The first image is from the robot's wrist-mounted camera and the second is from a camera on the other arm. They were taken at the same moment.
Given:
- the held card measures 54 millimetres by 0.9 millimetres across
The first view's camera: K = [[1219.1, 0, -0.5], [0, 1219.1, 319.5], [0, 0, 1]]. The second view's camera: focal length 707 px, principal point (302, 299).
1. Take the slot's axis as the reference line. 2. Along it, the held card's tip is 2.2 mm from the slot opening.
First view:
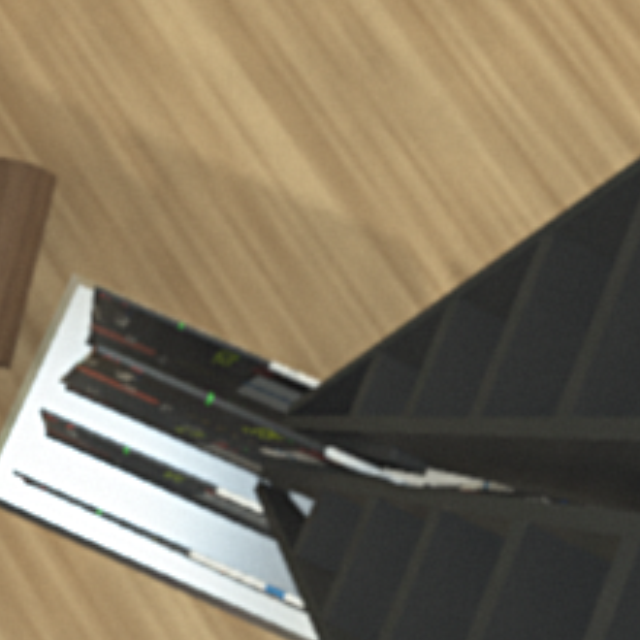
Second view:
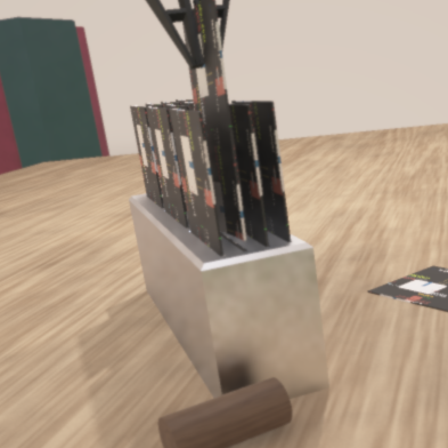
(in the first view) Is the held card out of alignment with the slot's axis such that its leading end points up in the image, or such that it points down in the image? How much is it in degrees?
up, 4°
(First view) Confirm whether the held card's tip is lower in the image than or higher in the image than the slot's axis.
higher
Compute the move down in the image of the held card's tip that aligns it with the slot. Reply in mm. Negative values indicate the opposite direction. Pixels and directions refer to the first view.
1
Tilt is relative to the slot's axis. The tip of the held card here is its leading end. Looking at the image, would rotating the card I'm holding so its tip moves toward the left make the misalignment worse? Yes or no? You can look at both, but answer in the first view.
Yes
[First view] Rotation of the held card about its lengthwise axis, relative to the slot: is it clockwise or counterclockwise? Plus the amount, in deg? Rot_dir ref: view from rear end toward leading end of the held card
0°
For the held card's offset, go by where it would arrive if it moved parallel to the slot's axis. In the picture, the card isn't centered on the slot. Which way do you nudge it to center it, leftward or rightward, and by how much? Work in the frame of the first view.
Rightward, 2 mm
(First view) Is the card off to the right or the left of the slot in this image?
The left
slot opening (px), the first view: (212, 450)
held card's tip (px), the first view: (204, 445)
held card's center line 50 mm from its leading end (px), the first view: (266, 451)
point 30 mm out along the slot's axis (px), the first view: (235, 441)
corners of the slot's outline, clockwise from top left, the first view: (73, 384), (358, 511), (355, 518), (69, 391)
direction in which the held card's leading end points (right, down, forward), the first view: [0.00, 0.09, 1.00]
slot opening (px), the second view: (226, 238)
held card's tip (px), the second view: (227, 233)
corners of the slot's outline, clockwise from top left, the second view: (209, 227), (213, 226), (246, 250), (243, 251)
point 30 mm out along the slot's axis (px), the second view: (215, 163)
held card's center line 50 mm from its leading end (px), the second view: (209, 105)
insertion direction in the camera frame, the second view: [0.12, 0.94, 0.31]
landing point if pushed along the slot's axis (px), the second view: (227, 238)
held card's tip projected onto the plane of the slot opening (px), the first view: (202, 446)
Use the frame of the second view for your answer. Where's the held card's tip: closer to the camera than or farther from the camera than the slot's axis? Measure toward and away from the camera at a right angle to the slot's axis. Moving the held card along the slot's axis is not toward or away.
closer
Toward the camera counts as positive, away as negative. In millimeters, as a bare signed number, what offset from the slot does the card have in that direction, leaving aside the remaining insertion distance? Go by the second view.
2
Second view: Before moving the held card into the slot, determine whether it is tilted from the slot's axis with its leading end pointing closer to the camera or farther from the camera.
closer
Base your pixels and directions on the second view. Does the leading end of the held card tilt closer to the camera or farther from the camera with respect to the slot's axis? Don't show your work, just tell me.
closer
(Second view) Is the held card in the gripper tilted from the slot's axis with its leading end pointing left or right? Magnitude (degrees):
left, 1°
